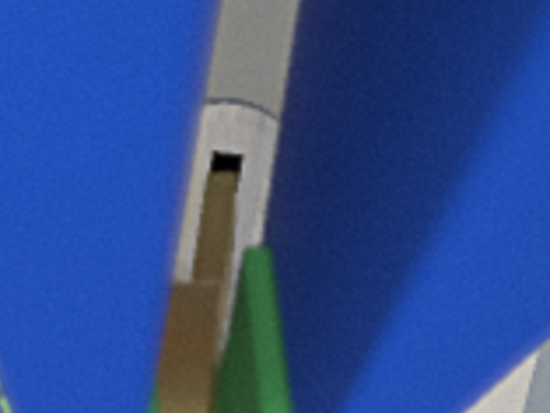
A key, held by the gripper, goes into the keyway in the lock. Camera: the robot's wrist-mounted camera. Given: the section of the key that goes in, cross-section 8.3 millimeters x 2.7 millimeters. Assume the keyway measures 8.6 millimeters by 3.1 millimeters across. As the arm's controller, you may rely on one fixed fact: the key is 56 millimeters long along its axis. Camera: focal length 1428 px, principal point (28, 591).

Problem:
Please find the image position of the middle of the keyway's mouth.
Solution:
(220, 197)
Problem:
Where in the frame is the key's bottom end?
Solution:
(222, 200)
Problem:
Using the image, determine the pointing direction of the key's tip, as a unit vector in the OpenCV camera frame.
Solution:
[0.16, -0.65, 0.74]
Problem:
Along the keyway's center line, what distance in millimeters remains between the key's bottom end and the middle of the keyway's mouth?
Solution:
Unclear when looking along the axis: roughly 0 to 8 mm. A look from the side would settle it.
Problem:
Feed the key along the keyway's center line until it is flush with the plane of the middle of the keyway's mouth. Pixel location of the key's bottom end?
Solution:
(220, 198)
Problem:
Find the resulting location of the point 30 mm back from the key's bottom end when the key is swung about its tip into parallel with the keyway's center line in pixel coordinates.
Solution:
(266, 241)
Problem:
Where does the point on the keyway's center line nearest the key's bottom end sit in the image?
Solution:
(222, 199)
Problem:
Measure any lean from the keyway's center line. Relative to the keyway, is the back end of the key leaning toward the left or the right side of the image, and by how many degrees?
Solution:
Toward the left side, 9 degrees
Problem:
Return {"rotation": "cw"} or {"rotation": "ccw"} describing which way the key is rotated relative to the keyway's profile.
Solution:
{"rotation": "ccw"}
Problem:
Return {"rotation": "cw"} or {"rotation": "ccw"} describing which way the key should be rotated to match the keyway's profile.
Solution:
{"rotation": "cw"}
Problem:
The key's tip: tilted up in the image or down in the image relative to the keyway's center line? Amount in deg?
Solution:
up, 20°
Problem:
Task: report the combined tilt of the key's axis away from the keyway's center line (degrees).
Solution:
21°
